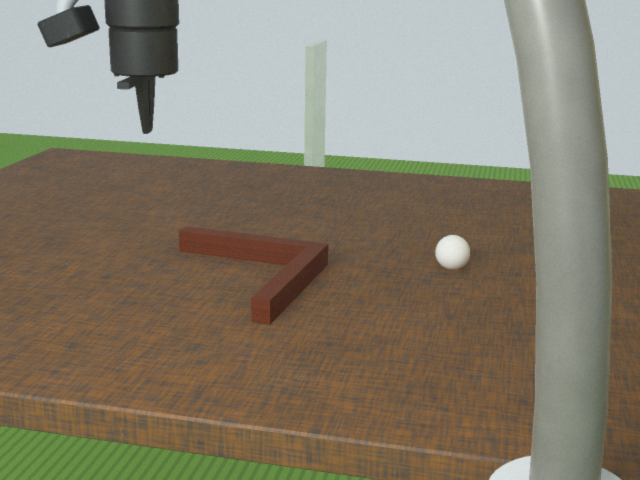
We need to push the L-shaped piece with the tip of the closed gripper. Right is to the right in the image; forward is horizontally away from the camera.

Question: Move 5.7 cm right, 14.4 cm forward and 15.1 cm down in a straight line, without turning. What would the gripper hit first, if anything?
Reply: The L-shaped piece
